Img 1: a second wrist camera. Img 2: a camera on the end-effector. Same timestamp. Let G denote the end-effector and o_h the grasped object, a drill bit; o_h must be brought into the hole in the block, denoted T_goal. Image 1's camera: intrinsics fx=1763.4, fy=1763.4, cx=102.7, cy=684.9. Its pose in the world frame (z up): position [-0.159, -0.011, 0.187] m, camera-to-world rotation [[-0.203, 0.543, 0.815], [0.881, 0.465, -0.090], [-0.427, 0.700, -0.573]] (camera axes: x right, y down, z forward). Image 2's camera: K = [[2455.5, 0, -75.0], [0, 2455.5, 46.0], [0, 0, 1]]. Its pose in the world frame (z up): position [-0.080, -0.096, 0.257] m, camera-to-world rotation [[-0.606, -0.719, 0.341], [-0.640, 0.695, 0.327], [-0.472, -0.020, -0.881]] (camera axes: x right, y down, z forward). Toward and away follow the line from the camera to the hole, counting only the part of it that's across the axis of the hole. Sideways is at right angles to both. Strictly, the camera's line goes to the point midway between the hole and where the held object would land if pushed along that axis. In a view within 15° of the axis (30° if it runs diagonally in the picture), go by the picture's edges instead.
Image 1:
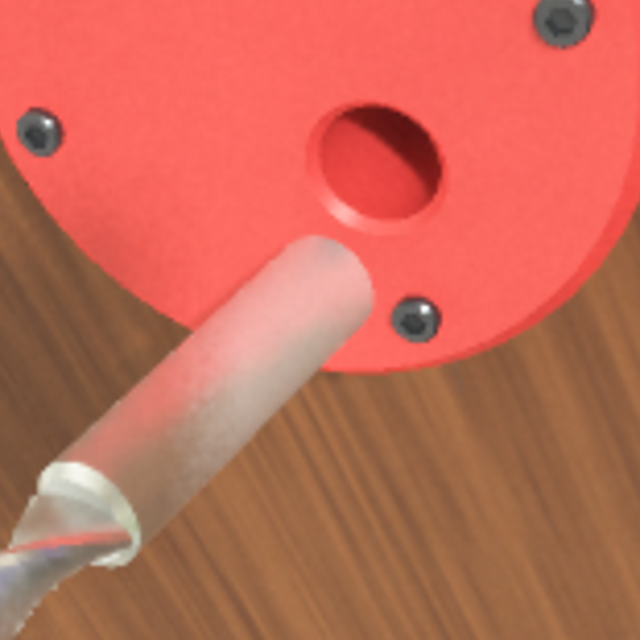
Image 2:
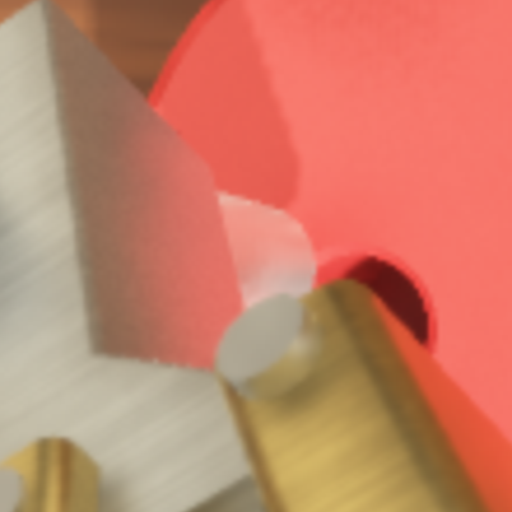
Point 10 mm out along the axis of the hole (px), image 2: (321, 334)
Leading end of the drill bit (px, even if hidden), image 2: (257, 266)
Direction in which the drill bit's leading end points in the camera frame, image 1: [0.56, -0.60, 0.56]
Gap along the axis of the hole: 8.0 mm
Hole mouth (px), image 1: (375, 170)
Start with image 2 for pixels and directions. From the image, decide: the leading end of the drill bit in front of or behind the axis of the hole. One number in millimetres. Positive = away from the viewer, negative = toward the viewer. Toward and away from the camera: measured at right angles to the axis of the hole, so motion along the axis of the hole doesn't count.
+5.3
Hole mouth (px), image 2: (355, 325)
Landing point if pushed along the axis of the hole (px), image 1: (356, 239)
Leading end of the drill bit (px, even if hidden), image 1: (330, 280)
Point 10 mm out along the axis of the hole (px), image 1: (342, 223)
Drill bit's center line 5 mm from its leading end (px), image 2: (245, 264)
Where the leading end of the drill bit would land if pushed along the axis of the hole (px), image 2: (286, 261)
